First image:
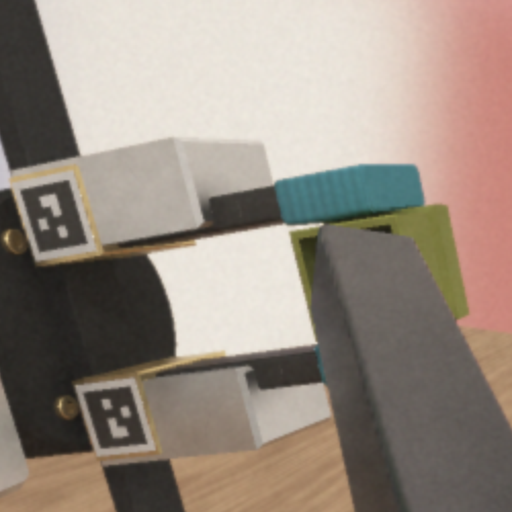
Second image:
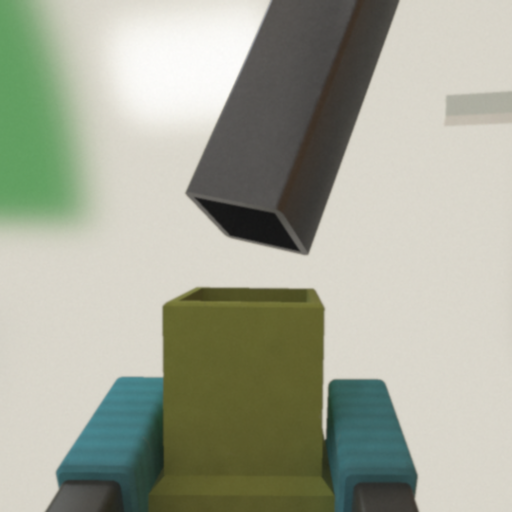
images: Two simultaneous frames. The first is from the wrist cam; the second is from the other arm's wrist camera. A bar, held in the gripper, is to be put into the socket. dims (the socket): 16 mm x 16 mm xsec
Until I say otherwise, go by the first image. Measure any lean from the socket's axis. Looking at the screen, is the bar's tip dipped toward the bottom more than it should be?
No

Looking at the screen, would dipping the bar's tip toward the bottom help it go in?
Yes

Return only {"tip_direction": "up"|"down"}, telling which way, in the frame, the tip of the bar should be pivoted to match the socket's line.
{"tip_direction": "down"}

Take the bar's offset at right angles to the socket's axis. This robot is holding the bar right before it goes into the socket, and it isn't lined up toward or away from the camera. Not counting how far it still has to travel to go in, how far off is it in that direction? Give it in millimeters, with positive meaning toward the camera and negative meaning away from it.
+4.4 mm

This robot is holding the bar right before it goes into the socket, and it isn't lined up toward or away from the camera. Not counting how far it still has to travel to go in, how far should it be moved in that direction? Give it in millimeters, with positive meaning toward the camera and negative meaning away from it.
-4.4 mm

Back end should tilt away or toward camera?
away

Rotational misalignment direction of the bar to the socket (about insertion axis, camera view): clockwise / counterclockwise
clockwise

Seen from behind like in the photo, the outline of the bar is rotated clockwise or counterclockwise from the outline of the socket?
clockwise

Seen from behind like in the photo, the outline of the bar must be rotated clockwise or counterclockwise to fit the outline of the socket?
counterclockwise
